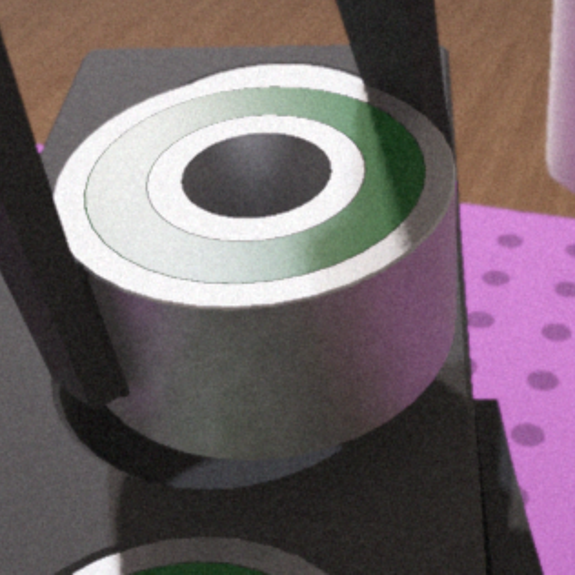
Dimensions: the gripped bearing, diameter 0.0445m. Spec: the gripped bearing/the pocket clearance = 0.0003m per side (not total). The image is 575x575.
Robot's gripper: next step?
Move the gripped bearing 5.3 mm to the left and 7.6 mm away from the viewer. Then slide it straight in.
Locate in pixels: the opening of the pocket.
(233, 347)
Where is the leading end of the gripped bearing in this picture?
(273, 317)
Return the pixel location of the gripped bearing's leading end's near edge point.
(293, 456)
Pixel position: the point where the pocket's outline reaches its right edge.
(401, 321)
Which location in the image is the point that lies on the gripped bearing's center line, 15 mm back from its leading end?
(262, 219)
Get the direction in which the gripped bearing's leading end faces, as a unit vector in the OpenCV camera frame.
[0.01, 0.83, 0.55]
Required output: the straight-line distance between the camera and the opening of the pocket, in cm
15.8 cm
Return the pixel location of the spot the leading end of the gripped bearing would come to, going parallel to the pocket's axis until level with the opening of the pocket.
(280, 382)
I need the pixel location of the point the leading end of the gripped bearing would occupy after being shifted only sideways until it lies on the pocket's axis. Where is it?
(225, 282)
